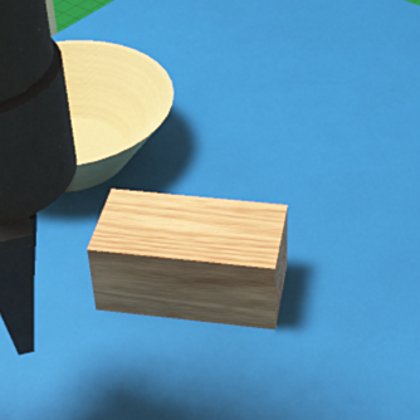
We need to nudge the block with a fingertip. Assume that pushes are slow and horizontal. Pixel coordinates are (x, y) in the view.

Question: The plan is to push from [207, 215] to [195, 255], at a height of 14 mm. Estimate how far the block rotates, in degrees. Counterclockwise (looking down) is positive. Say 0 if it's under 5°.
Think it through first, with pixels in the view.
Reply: In the view, it goes mostly down.
The center of mass is at [191, 257]. Projected to the push's height, it's at [191, 268].
The push's line passes through the center of mass.
Pushing down, through the center of mass, slides it with almost no turn.
Answer: 0
